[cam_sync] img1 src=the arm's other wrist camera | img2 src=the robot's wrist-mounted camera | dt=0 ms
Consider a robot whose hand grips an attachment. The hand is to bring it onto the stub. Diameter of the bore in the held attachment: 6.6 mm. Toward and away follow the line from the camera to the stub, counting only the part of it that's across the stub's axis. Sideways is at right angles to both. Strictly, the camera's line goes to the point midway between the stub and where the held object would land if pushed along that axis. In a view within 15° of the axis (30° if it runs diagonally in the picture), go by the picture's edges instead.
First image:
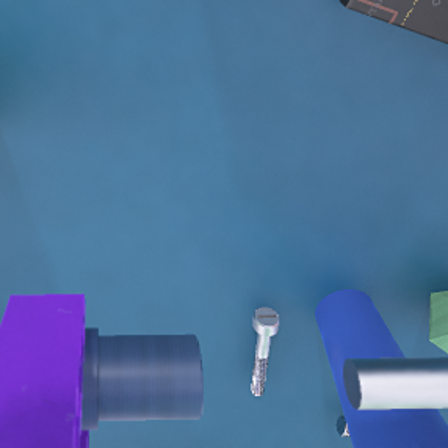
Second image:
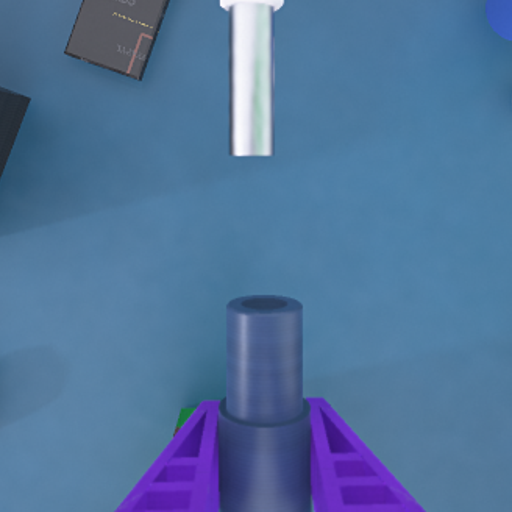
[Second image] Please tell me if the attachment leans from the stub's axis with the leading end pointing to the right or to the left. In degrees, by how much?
0°
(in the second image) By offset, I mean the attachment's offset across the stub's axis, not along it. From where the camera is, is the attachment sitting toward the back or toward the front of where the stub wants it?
back
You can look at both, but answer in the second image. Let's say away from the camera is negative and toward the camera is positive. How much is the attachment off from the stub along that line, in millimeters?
-2.8 mm
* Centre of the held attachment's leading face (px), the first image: [198, 375]
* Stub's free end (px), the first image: [351, 383]
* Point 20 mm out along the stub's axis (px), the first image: [208, 385]
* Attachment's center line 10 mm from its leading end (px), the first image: [128, 376]
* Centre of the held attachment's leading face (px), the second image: [264, 303]
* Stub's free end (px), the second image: [251, 155]
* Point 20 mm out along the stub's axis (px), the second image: [251, 302]
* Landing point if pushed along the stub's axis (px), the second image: [264, 155]
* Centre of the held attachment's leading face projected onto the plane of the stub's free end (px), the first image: [342, 373]
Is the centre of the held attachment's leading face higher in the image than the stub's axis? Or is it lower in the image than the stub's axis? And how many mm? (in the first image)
1.3 mm higher
